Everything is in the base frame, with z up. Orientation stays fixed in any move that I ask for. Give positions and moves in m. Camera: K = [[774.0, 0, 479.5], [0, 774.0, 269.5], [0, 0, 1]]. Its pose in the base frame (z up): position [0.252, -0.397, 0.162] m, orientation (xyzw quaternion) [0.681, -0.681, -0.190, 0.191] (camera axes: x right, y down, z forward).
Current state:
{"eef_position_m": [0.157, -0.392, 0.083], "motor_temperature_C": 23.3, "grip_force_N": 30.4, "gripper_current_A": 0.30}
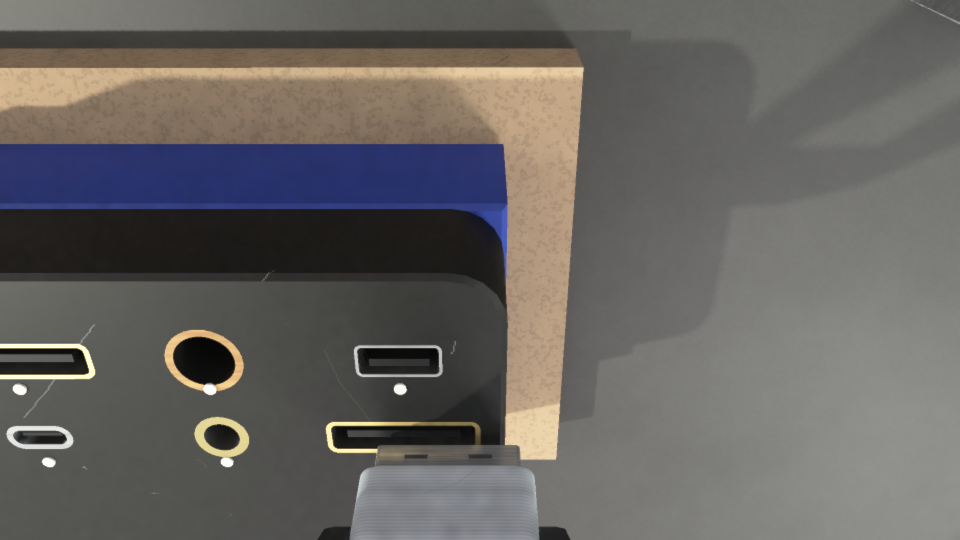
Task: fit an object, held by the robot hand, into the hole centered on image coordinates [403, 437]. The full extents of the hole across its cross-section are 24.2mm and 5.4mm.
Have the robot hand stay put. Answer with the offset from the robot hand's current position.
[0.000, 0.000, 0.000]
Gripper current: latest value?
0.30 A
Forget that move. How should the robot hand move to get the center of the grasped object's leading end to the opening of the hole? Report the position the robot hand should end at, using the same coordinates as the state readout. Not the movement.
[0.160, -0.384, 0.082]
